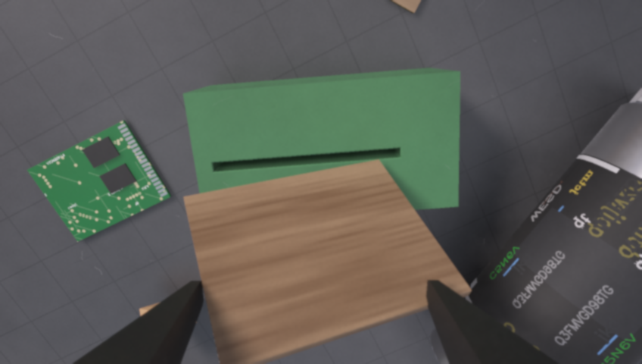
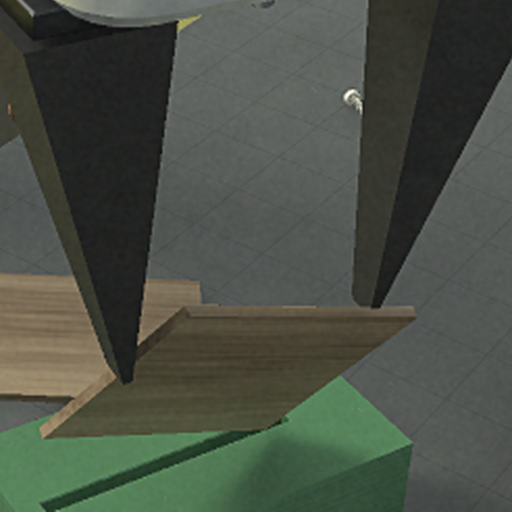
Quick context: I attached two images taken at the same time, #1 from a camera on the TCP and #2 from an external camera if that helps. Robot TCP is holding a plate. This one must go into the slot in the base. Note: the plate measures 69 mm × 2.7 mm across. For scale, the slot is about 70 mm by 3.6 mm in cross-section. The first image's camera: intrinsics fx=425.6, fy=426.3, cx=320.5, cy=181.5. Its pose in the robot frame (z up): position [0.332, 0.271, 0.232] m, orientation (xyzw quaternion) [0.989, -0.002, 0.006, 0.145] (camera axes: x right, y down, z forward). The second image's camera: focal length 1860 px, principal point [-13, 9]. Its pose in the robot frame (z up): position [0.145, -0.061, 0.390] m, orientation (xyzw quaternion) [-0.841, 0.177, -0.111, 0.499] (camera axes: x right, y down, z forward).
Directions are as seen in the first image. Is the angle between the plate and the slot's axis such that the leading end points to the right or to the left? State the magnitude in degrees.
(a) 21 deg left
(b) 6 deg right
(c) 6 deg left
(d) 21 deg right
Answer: a
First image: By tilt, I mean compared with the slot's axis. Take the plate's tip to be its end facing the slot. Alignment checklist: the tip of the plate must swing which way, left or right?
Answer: right
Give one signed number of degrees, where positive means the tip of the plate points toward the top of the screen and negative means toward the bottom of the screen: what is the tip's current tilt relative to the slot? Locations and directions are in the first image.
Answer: 27
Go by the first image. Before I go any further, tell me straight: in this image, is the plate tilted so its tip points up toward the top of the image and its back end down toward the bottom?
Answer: Yes
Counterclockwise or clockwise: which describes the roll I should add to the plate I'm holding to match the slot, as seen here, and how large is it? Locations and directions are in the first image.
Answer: Counterclockwise, 5°.
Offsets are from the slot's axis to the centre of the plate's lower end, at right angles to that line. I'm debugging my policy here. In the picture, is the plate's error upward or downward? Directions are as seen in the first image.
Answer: Downward
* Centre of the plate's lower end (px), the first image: [288, 179]
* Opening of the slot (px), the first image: [306, 160]
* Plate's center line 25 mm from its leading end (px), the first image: [314, 233]
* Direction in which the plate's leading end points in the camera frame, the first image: [-0.36, -0.67, 0.65]
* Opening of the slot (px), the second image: [169, 460]
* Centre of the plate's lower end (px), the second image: [156, 429]
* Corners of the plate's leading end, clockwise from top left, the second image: [39, 428], [260, 420], [264, 430], [43, 439]
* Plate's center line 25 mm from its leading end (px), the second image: [219, 380]
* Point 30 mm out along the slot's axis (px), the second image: [176, 362]
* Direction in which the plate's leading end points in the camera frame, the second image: [-0.51, 0.59, 0.63]
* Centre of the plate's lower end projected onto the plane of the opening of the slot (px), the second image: [153, 475]
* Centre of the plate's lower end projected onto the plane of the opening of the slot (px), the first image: [290, 168]
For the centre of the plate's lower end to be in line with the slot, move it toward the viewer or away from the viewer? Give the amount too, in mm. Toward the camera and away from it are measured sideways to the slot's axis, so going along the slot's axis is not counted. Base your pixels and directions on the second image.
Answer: Away, 6 mm
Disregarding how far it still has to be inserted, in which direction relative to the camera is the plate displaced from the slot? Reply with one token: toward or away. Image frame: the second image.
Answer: toward
